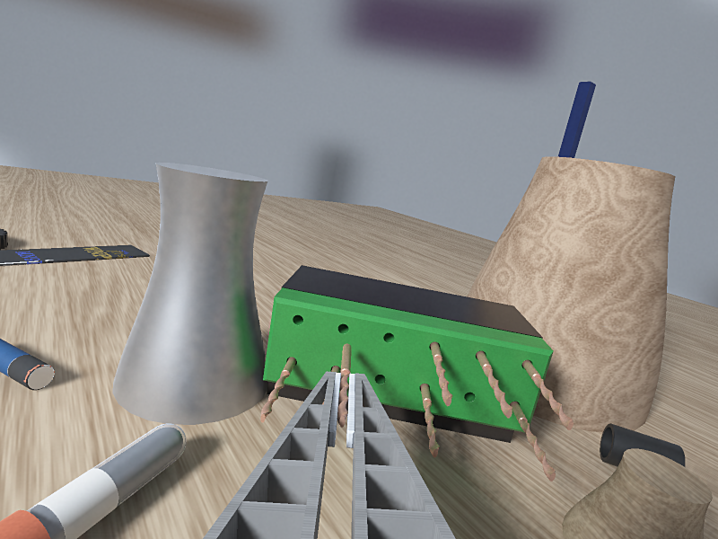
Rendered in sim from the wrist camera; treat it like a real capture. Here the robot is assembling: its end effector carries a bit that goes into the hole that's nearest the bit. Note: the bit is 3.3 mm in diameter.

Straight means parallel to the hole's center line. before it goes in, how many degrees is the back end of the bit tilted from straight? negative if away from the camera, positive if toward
+4°
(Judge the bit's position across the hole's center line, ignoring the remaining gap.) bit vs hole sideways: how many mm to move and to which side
3 mm, left
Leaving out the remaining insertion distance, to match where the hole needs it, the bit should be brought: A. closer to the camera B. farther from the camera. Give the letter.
A
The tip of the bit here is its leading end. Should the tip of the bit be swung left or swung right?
It should be swung right.
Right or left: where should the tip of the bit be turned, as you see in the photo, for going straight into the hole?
right
